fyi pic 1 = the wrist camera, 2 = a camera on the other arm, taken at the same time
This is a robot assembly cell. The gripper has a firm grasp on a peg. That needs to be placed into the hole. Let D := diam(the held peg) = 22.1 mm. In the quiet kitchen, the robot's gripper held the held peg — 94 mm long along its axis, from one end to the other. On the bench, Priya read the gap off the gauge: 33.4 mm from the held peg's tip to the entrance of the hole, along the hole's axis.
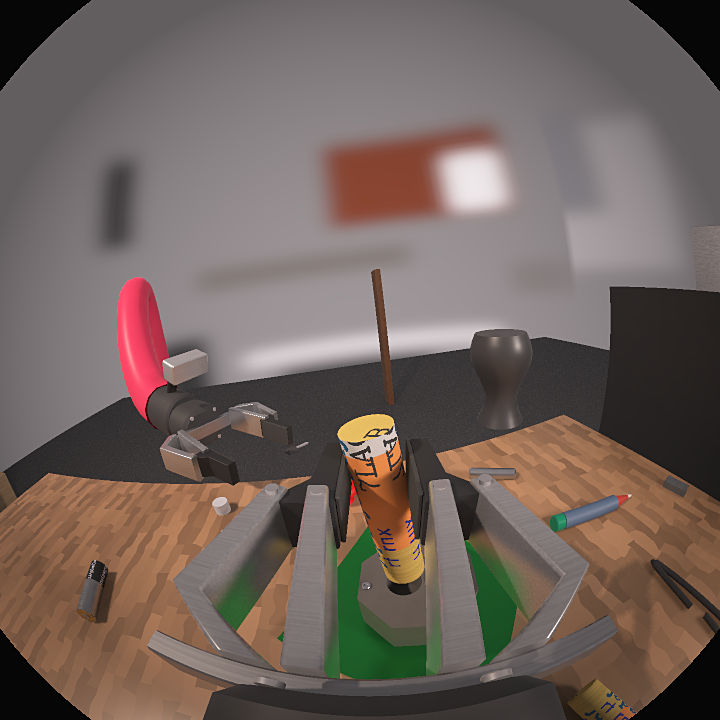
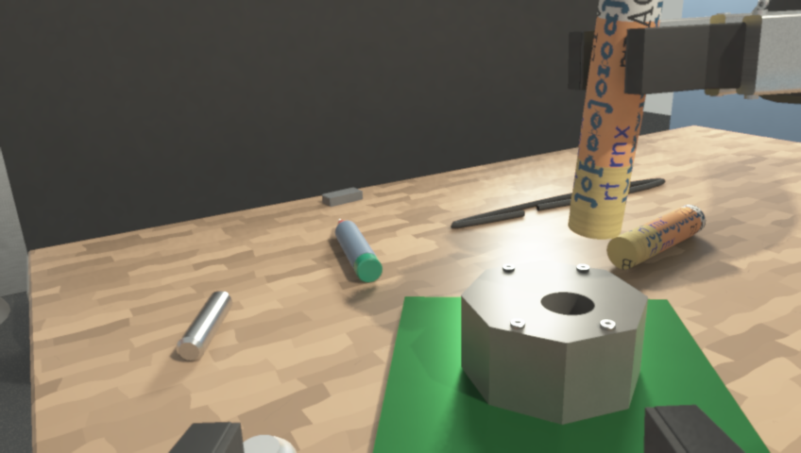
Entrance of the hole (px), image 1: [404, 581]
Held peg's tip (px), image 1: [404, 567]
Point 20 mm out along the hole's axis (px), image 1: [403, 565]
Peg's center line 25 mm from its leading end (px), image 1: [397, 542]
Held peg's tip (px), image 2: [594, 227]
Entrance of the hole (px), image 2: [567, 303]
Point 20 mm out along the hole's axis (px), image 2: [569, 261]
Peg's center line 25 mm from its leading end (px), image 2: [602, 173]
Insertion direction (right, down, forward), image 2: [0.04, 0.94, 0.34]
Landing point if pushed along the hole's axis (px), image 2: [588, 298]
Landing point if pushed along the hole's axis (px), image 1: [405, 594]
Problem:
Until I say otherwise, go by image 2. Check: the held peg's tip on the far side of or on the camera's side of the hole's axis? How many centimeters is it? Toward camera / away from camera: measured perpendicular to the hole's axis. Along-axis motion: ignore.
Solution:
0.69 cm to the far side
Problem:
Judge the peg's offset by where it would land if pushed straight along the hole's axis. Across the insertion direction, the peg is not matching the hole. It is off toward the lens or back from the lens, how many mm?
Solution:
Back from the lens, 6.9 mm.
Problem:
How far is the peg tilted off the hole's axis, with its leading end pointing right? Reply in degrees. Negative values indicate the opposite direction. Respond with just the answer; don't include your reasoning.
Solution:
-4
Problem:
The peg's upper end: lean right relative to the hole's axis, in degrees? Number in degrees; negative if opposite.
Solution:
4
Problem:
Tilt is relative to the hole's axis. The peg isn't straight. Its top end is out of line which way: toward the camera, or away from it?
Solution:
toward
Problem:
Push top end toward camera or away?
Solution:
away
